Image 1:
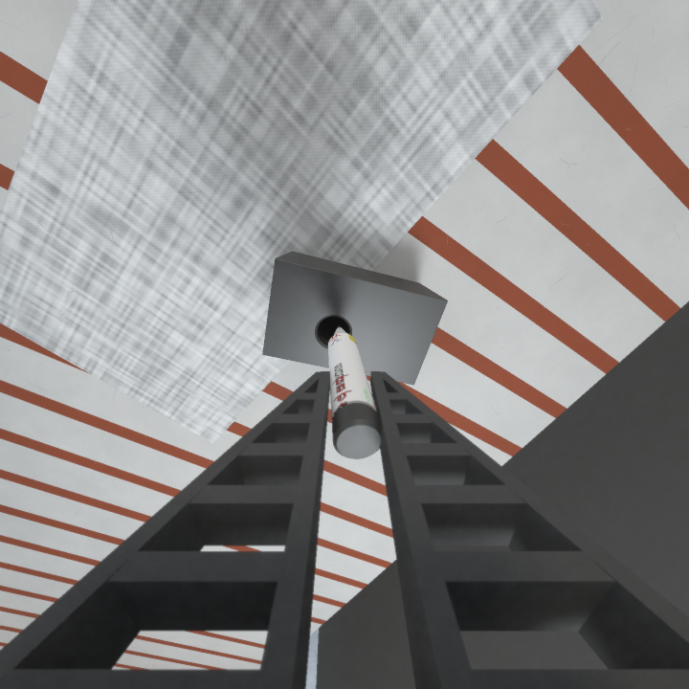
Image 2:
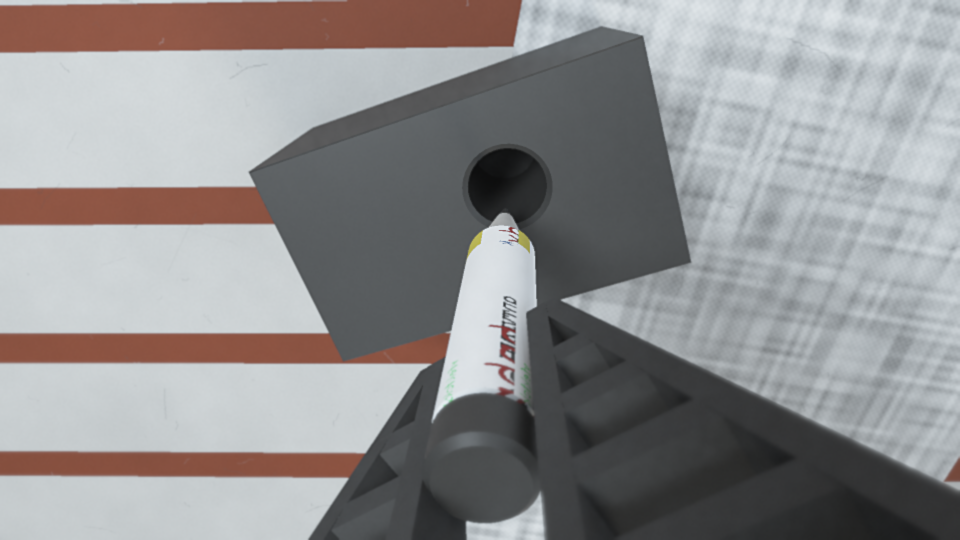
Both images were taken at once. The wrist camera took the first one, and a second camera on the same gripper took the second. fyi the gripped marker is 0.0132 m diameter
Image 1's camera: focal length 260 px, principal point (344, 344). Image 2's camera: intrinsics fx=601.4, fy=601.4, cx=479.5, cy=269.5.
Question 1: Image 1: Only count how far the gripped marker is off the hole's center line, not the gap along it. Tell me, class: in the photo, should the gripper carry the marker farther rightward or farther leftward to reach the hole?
It should carry it farther leftward.

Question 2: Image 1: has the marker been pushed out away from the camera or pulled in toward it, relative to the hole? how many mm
pulled in toward the camera, 4 mm

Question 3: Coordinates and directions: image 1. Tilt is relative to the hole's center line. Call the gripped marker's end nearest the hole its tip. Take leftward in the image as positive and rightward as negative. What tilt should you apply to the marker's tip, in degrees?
-3°

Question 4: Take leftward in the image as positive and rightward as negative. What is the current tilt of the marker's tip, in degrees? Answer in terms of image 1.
3°

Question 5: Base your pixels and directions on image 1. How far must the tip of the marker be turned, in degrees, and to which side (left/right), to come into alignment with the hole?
3 degrees, right
